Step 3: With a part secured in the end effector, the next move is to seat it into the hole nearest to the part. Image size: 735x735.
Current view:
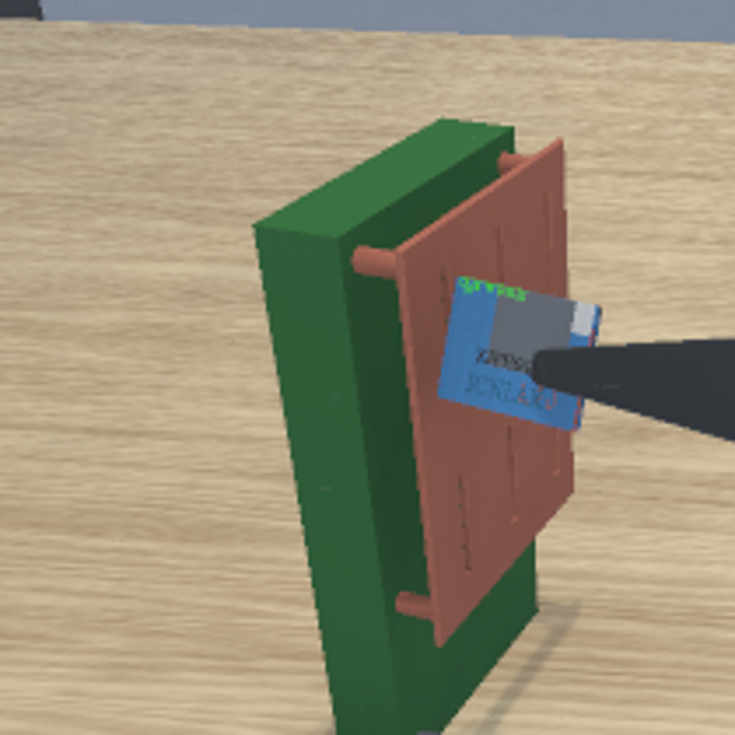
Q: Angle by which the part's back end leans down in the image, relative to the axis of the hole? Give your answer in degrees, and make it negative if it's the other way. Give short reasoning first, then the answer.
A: Leading end at (448, 337)
10 mm back along its center line: (491, 347)
If it were straight, that would be at (494, 345)
The difference has a component of 2.3 px down in the image
At about 5.18 px/mm, that's 2.3 / 5.18 = 0.4 mm
Its back end leans asin(0.4 / 10) = 2° that way, so its leading end points up in the image
=> 2
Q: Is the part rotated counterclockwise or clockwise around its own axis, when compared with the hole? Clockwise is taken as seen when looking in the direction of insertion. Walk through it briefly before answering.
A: Across its leading end, its midline runs from (438, 397) to (459, 276)
Matched to the hole, that would run from (453, 392) to (443, 279)
So it's rolled about 25° clockwise
=> clockwise
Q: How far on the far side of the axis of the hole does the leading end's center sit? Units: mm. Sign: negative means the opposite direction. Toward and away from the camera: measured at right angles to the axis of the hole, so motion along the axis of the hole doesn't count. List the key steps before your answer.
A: Leading end at (448, 337), hole at (449, 326)
Gap along the axis ≈ 0.7 mm
Pushed straight in, it lands at (445, 336)
Its miss has a component of 2.6 px toward the camera
Scale that way ≈ 2.32 px/mm
Offset = 2.6 / 2.32 = 1.1 mm
=> -1.1
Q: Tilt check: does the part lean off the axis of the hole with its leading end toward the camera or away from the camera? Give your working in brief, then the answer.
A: If it were straight, the part would be seen about 63° from end-on
It's seen about 57° from end-on
Its back end leans 63 - 57 = 6° toward the camera, so its leading end points away from the camera
=> away
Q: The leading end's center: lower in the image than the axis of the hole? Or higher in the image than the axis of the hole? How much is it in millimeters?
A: lower, 2.0 mm
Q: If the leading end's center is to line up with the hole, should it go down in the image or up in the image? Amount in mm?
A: up, 2.0 mm
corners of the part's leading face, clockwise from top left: (456, 275), (462, 276), (441, 397), (436, 396)
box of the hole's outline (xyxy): [441, 265, 457, 385]
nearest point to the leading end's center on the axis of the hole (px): (452, 327)
